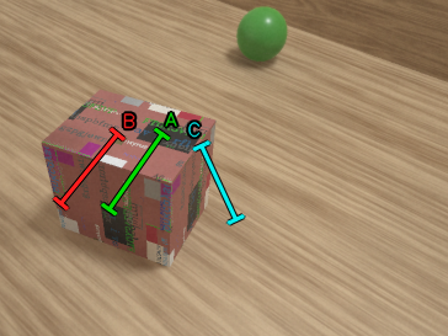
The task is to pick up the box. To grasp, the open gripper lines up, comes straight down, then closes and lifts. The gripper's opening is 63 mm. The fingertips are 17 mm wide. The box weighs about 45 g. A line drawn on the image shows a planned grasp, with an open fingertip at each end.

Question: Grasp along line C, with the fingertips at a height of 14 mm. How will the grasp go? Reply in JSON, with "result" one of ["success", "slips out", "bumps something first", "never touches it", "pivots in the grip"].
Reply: {"result": "slips out"}
